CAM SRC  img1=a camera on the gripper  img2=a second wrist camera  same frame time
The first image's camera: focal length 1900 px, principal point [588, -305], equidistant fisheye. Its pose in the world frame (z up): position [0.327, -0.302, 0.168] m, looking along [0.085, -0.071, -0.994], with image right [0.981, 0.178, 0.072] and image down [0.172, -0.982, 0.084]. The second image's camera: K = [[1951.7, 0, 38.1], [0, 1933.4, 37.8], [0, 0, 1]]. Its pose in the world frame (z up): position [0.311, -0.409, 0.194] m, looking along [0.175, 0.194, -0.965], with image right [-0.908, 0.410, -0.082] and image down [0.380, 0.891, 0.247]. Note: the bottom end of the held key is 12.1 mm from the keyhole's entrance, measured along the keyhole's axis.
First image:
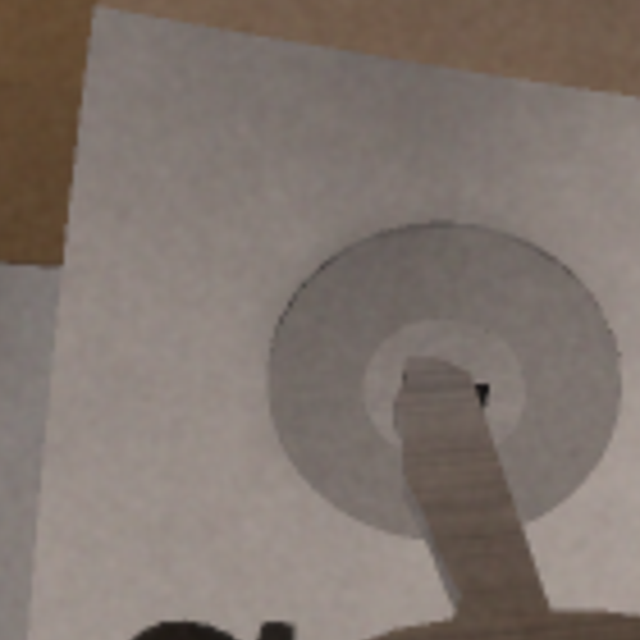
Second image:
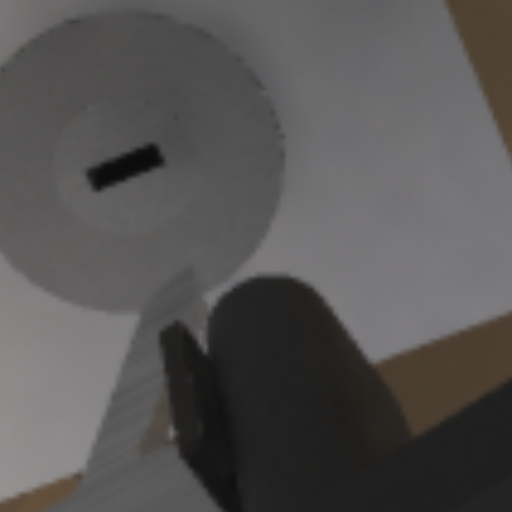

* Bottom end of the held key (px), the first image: [419, 368]
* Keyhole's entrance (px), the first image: [444, 391]
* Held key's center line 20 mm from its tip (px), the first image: [460, 516]
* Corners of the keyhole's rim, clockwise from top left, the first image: [403, 372], [489, 384], [485, 409], [399, 397]
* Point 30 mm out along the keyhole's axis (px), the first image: [445, 598]
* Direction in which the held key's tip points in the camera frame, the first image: [-0.20, -0.11, 0.97]
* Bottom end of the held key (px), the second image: [188, 280]
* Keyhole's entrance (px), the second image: [124, 167]
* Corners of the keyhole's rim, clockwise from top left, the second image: [84, 170], [155, 141], [165, 164], [94, 192]
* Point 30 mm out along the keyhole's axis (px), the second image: [107, 300]
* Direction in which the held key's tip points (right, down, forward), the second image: [0.20, -0.29, 0.93]
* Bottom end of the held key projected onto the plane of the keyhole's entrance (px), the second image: [189, 228]
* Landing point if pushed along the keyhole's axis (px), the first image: [421, 300]
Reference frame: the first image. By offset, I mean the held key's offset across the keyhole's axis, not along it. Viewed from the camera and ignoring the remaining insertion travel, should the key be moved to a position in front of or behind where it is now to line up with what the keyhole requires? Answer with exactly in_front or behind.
behind
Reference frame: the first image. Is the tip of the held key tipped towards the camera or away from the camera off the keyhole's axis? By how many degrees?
1° towards
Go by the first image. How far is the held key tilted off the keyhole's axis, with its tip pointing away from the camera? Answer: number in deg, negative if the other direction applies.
-1
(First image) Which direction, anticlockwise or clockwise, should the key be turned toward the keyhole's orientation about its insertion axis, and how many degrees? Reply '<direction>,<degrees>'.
clockwise,11
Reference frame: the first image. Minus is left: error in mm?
-1.8 mm
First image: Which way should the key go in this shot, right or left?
It should go right.
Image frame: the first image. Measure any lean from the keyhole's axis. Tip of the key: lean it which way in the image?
Right
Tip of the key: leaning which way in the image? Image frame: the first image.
Left
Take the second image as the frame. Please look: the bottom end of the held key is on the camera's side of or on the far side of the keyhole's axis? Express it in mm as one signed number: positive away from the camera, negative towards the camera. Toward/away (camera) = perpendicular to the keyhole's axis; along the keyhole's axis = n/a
5.1
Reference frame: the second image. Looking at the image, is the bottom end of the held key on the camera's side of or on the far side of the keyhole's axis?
Far side
